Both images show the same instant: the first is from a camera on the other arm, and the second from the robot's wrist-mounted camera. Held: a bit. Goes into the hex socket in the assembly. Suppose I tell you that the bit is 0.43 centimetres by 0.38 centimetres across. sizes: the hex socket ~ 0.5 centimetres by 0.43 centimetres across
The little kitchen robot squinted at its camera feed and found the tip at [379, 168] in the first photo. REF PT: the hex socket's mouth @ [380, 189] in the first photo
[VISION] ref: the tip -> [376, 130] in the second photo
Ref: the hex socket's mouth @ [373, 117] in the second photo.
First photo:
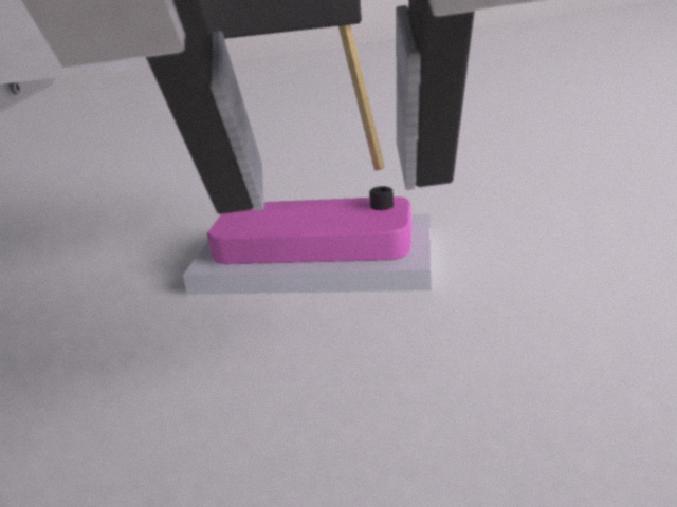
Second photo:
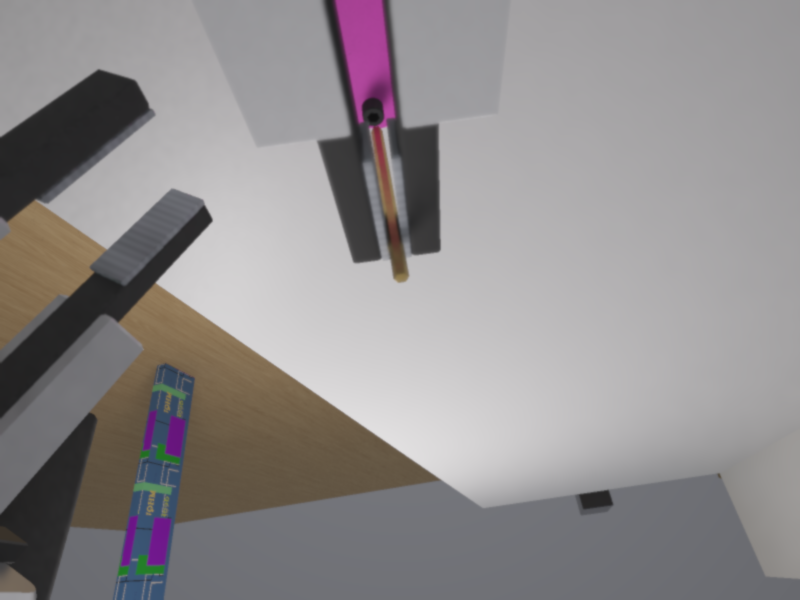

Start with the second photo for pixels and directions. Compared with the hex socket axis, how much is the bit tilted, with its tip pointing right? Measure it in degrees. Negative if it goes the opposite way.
-2
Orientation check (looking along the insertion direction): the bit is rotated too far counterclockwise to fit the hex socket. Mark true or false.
True
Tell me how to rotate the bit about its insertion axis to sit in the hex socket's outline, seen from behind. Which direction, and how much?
Clockwise, 12 degrees
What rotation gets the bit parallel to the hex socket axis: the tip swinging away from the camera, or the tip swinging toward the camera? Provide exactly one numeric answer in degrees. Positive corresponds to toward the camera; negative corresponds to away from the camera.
9
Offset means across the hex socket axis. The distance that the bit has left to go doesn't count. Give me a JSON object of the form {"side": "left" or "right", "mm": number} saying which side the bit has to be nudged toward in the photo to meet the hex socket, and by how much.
{"side": "left", "mm": 0.6}
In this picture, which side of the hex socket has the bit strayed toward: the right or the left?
It has strayed toward the right.
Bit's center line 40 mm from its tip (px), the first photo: [350, 51]
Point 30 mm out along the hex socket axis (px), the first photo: [375, 104]
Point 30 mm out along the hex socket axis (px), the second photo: [379, 173]
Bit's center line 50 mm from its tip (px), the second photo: [391, 215]
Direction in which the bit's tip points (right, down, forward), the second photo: [-0.12, -0.75, 0.65]
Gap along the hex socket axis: 7.6 mm
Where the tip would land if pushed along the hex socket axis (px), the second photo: [375, 117]
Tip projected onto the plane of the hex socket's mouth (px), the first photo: [380, 189]
